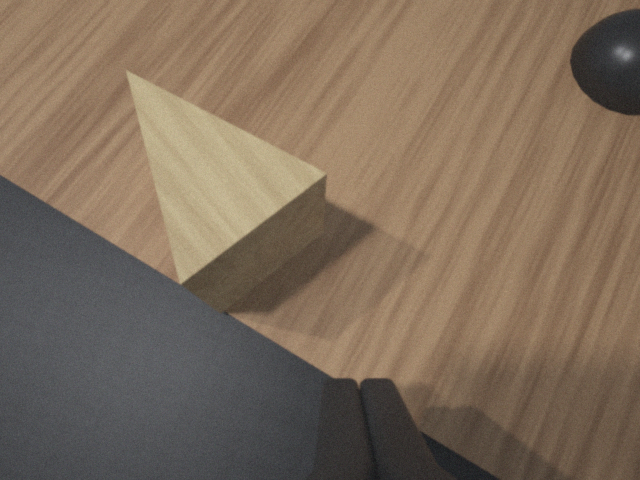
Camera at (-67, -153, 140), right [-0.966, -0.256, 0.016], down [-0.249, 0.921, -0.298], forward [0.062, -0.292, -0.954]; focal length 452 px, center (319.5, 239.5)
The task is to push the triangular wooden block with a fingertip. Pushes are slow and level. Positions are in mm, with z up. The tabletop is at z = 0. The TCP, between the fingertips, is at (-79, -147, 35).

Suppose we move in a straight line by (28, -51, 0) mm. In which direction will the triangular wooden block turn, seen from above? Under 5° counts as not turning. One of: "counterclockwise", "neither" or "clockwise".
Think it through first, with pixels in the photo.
The push goes from (358, 422) to (297, 184).
In the photo, it goes mostly up.
The center of mass is at (227, 205). Projected to the push's height, it's at (218, 187).
The push's line passes right of the center of mass.
Pushing up, right of the center of mass, turns it counterclockwise.
Answer: counterclockwise

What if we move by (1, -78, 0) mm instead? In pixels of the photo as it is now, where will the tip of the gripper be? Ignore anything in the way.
(422, 119)

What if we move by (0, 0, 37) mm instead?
(383, 445)
